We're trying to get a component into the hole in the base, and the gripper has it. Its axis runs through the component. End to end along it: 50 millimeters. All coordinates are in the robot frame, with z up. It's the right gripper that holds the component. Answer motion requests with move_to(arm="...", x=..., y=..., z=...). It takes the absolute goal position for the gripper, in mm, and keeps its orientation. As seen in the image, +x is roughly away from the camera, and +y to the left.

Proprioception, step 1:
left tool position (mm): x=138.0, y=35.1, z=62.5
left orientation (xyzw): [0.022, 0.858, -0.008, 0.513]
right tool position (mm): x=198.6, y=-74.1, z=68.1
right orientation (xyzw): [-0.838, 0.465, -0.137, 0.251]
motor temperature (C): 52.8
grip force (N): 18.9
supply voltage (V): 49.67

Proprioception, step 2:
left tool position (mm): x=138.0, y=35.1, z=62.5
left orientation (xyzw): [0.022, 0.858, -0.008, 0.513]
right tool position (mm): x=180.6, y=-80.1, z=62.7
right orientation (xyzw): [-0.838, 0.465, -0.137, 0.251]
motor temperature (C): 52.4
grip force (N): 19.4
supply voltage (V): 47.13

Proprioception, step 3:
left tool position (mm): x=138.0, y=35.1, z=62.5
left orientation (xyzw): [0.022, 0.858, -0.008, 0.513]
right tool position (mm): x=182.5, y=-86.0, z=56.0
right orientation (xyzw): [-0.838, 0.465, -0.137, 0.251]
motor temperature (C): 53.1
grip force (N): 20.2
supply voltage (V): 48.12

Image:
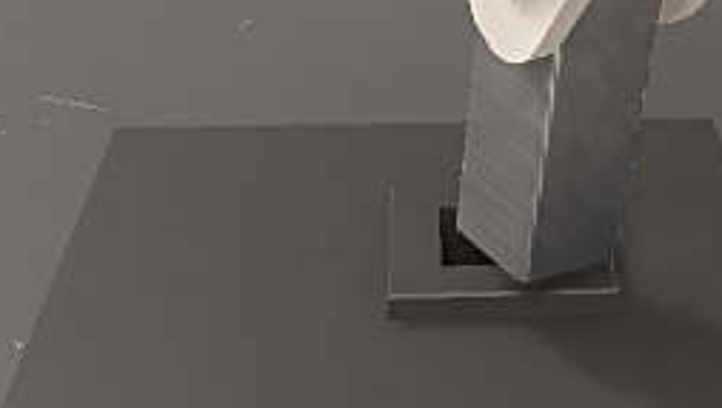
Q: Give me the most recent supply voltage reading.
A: 48.12 V
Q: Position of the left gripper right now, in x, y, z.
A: x=138.0, y=35.1, z=62.5
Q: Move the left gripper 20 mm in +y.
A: move_to(arm="left", x=138.0, y=55.1, z=62.5)
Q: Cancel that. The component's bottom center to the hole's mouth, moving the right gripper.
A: move_to(arm="right", x=193.5, y=-82.0, z=50.6)
